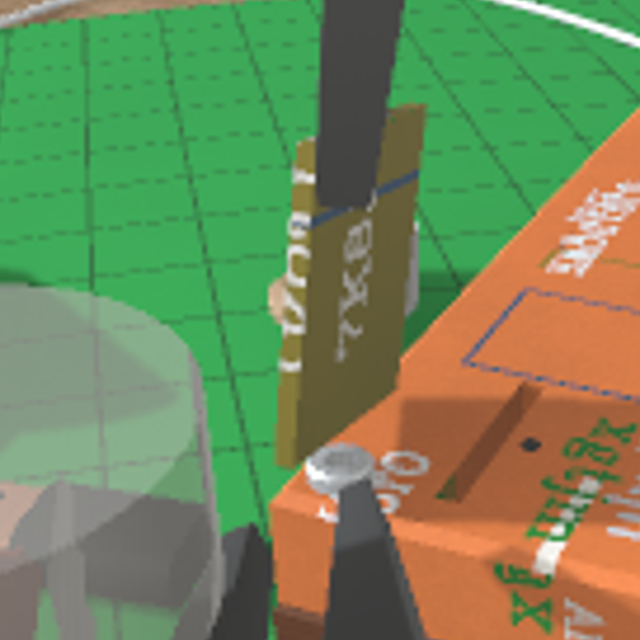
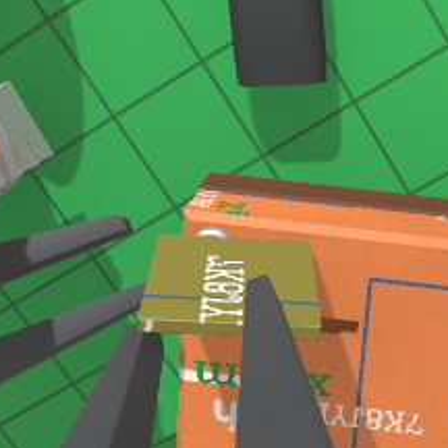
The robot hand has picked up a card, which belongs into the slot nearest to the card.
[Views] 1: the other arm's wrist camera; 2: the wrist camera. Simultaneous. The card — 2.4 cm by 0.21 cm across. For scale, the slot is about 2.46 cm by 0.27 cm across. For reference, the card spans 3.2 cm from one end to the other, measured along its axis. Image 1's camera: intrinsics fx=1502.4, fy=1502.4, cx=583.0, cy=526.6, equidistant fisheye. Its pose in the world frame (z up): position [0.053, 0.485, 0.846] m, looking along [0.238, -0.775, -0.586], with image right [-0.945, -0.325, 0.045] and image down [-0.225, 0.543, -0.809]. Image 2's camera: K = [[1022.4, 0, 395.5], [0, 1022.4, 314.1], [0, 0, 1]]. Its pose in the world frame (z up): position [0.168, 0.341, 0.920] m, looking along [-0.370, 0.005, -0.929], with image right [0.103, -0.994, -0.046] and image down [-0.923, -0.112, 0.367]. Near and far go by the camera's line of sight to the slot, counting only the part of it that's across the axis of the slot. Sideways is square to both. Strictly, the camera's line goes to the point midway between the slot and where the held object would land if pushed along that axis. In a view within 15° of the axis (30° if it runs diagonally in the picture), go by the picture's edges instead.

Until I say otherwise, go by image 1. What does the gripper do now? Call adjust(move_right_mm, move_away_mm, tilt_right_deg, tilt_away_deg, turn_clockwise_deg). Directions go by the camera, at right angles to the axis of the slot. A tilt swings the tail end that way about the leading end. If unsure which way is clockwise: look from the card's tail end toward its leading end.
adjust(16.0, 2.0, -6, -8, 0)
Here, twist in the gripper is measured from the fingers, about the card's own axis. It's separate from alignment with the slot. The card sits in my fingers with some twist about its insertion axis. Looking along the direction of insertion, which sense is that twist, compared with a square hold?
Clockwise
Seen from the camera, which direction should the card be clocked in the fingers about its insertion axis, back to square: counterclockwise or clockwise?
counterclockwise
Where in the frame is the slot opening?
(493, 438)
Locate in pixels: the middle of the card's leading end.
(339, 426)
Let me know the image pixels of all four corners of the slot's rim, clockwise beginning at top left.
(523, 381), (546, 386), (460, 503), (434, 497)
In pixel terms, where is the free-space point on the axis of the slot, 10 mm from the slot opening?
(494, 355)
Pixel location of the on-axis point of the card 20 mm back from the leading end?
(355, 240)
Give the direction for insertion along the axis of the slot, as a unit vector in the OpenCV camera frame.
[-0.05, 0.81, 0.59]
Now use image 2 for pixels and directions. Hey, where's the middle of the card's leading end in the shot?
(235, 243)
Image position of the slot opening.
(285, 320)
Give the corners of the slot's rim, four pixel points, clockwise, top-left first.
(213, 305), (358, 321), (357, 336), (212, 320)
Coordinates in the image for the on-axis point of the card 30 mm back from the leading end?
(230, 323)
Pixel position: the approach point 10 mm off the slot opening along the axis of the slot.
(276, 344)
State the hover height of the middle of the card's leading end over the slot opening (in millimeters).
3.2 mm
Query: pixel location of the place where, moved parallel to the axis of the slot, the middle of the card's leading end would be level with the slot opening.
(238, 237)
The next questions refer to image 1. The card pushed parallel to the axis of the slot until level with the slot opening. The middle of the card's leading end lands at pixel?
(340, 452)
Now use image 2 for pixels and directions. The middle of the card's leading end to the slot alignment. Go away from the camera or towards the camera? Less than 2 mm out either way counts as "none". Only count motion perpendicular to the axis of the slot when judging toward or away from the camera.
Away
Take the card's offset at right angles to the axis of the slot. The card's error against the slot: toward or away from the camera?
Toward
